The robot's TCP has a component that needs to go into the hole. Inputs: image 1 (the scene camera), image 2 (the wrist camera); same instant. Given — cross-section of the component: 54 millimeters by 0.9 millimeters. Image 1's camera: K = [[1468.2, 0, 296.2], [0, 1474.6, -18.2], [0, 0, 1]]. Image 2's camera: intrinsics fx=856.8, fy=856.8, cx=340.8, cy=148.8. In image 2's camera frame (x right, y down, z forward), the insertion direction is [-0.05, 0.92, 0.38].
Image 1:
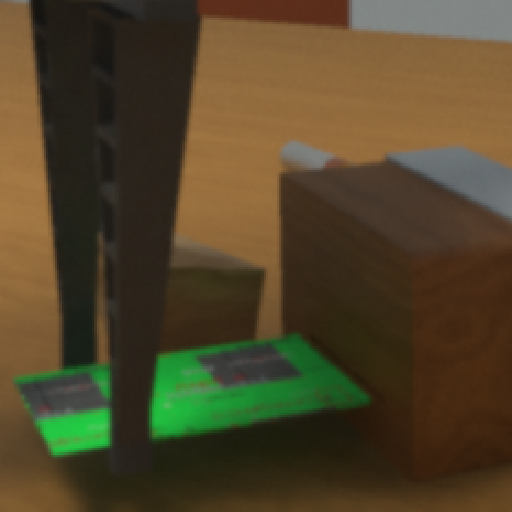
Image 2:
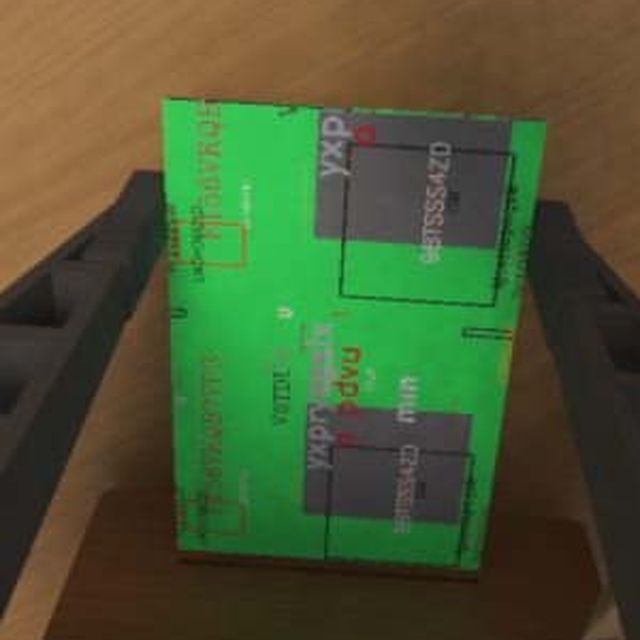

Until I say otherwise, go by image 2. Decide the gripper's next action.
It's lined up and straight, so push it straight in.
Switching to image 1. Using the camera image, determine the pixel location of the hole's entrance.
[343, 364]
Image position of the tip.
[333, 366]
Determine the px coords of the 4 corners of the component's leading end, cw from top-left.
[300, 335], [369, 397], [369, 400], [300, 338]
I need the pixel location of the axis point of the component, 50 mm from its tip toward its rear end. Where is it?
[163, 394]
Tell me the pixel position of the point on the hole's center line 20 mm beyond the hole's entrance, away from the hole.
[277, 375]
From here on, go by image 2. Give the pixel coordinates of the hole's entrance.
[327, 571]
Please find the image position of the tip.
[327, 558]
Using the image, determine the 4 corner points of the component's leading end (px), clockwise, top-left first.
[186, 545], [470, 566], [470, 570], [185, 550]
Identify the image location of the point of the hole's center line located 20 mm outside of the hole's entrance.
[331, 485]
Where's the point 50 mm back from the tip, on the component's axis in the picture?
[341, 323]
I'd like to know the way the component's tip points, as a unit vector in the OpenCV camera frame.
[-0.05, 0.92, 0.39]
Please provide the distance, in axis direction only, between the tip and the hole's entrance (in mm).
3.2 mm
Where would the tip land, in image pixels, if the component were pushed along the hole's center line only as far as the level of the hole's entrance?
[327, 571]
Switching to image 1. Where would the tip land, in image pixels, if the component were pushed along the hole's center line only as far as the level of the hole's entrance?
[343, 364]
